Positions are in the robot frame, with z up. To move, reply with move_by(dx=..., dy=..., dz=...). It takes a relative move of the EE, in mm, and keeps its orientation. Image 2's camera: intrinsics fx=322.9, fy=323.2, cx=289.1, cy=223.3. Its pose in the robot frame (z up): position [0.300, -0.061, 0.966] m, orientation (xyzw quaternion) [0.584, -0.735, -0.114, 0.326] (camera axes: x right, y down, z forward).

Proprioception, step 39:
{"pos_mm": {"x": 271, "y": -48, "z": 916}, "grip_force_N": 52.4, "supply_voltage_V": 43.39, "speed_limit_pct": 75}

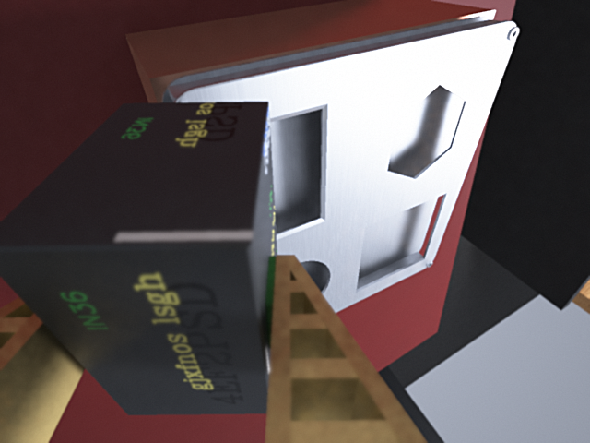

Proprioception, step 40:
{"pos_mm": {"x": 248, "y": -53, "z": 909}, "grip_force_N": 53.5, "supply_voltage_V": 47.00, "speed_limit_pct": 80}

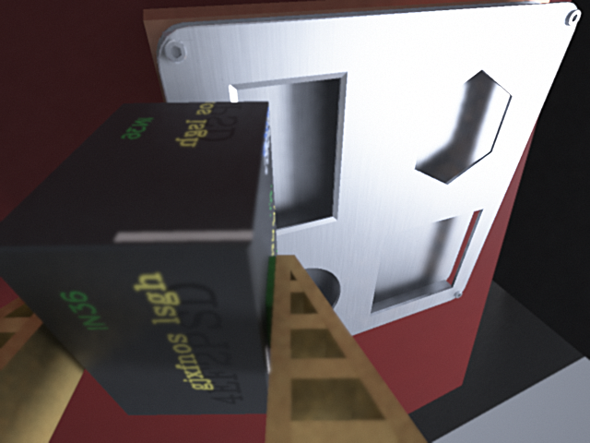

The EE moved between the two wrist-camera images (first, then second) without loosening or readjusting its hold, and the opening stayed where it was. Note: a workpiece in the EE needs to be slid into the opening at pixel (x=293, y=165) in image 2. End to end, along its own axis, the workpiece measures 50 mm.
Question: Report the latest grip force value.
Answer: 53.5 N

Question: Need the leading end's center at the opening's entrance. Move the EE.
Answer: move_by(dx=-7, dy=-31, dz=-19)

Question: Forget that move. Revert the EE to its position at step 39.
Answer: move_by(dx=23, dy=5, dz=7)

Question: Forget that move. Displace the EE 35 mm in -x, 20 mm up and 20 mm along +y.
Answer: move_by(dx=-35, dy=20, dz=20)
